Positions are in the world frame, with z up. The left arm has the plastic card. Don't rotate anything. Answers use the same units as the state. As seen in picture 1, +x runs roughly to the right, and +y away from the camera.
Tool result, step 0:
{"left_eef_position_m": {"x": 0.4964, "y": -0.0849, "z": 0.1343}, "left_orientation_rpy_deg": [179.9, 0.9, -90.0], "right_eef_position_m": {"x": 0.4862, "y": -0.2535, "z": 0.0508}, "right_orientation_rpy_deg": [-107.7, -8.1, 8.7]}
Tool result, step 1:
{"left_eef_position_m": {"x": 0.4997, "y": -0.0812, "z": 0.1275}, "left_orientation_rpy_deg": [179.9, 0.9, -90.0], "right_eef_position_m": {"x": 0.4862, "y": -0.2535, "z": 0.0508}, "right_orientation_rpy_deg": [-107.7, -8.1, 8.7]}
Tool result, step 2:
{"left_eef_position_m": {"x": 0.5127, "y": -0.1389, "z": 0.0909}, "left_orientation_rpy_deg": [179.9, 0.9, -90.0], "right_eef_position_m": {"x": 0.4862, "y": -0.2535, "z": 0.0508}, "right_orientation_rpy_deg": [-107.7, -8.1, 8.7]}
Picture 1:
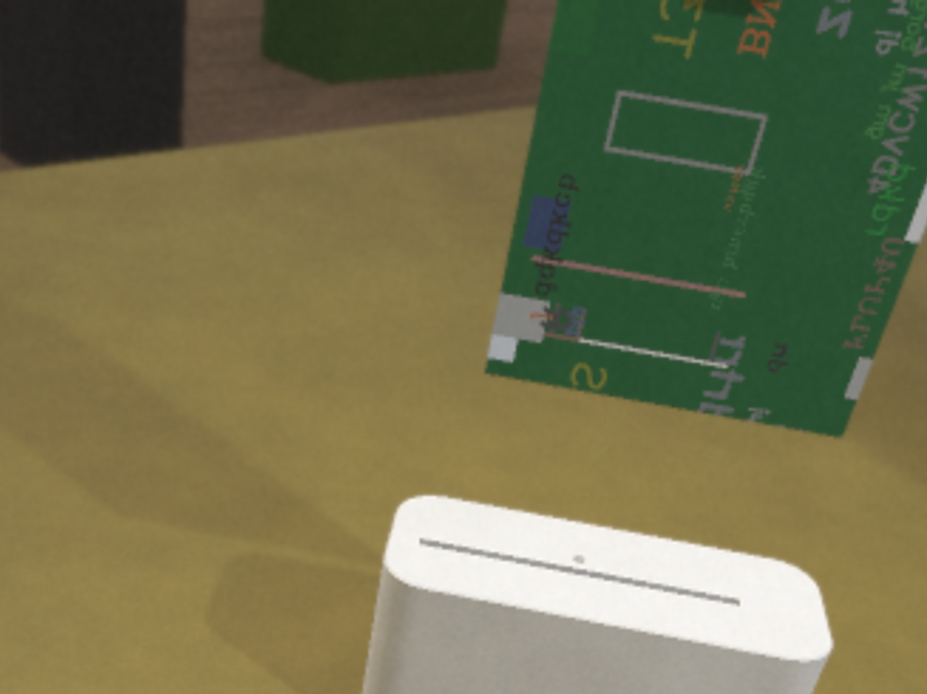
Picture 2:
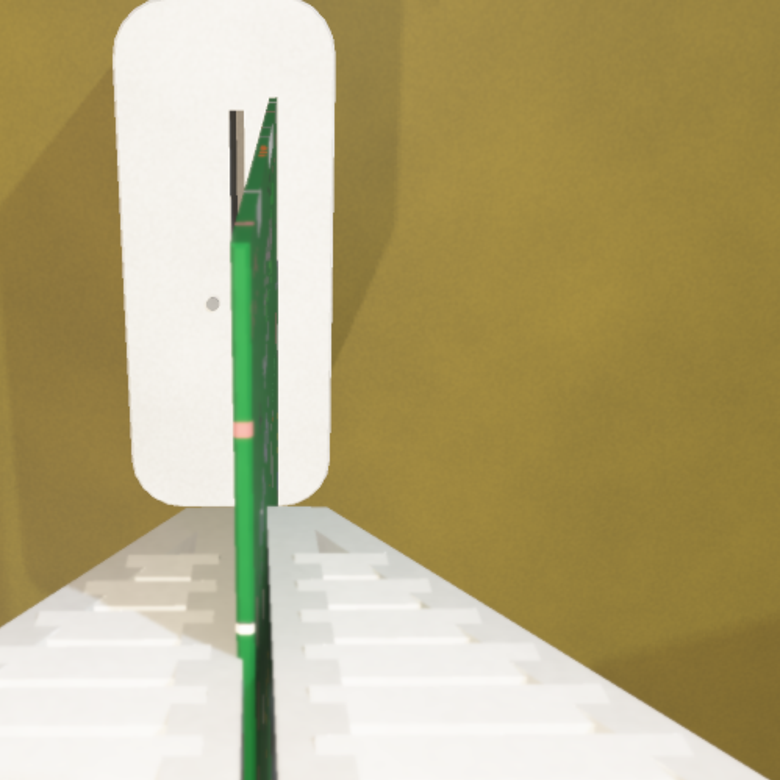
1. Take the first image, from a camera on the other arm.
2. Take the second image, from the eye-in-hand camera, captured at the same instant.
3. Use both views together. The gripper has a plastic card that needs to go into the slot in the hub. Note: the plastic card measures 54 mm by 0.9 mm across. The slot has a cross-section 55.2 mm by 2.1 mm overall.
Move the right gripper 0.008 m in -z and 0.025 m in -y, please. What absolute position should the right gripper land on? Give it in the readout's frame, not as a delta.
{"x": 0.4862, "y": -0.2785, "z": 0.0428}
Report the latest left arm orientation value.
[179.9, 0.9, -90.0]
